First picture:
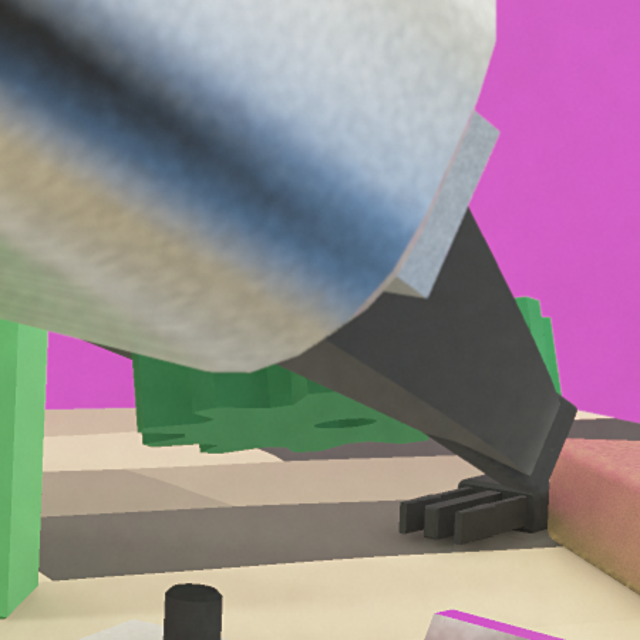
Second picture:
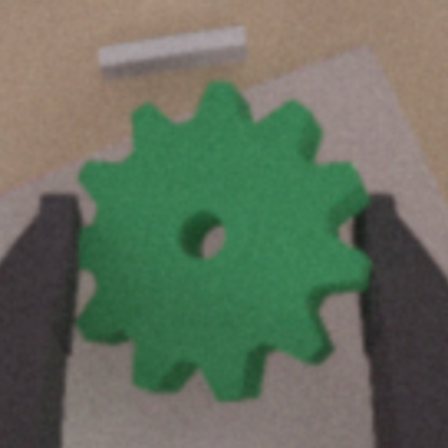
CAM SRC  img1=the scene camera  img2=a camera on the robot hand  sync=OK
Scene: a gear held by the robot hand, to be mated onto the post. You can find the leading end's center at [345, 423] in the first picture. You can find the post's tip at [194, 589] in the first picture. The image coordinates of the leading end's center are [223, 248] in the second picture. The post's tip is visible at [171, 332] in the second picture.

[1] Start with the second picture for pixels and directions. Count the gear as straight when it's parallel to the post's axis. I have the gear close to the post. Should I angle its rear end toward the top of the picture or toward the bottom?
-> Bottom
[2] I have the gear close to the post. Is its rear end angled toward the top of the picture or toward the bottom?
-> Top
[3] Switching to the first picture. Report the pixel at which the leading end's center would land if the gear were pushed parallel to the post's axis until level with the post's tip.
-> [338, 598]
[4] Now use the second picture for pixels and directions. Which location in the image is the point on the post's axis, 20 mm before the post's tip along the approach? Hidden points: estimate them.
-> [160, 330]
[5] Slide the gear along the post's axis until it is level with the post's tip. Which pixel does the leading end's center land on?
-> [227, 261]
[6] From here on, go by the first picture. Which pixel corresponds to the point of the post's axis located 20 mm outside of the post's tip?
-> [200, 431]
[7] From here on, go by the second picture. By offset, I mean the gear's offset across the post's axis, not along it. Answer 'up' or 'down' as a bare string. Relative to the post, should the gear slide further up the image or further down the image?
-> down
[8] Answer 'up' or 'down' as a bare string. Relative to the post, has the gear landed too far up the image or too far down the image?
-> up
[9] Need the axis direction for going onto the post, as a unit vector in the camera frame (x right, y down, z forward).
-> [0.01, 0.06, 1.00]
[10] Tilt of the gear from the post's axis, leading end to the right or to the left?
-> right
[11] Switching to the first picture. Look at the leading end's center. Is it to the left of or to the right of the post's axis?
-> right
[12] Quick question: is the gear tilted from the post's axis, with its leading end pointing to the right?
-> yes
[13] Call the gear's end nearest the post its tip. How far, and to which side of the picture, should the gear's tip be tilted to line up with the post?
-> 8° to the left
